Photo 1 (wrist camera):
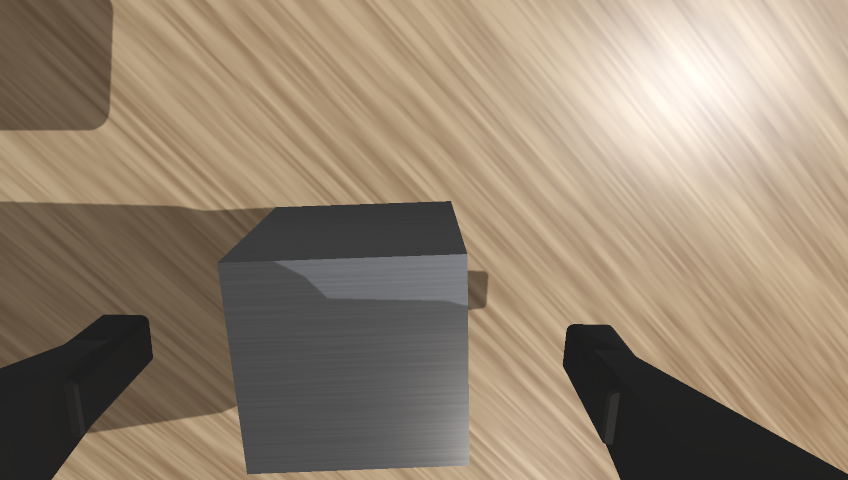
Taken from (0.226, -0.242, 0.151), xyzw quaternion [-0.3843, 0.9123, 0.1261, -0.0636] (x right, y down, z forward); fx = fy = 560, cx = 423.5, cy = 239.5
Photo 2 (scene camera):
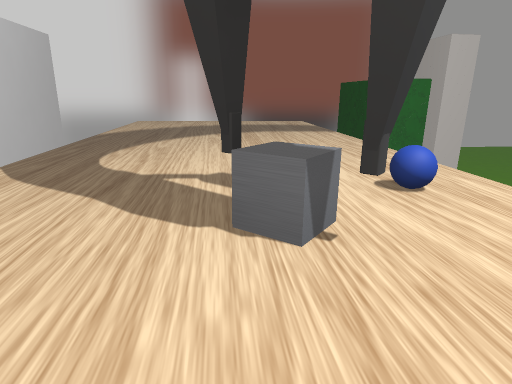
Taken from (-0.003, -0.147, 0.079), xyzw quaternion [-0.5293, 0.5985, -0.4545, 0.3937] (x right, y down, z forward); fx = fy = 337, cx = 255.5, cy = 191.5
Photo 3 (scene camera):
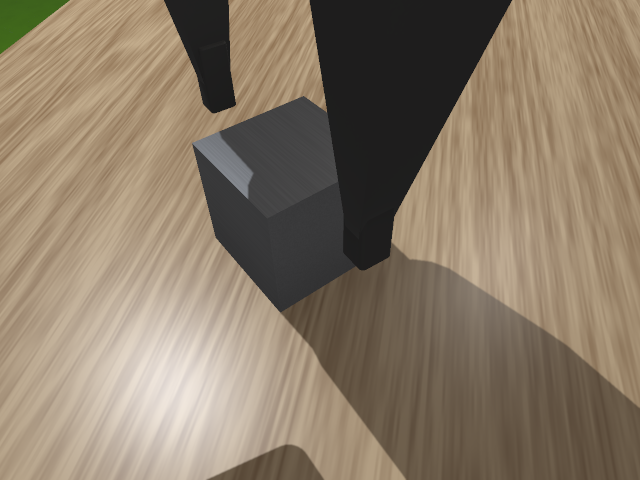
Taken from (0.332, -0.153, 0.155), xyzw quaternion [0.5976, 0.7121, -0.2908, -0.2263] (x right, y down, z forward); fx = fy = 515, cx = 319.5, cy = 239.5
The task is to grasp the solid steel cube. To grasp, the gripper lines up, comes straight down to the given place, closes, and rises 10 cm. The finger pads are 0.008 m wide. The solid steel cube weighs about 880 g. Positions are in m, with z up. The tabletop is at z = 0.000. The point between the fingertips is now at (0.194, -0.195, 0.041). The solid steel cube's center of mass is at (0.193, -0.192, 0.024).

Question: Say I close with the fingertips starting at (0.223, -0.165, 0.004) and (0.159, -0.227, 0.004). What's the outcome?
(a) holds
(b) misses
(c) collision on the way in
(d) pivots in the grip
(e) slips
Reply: a
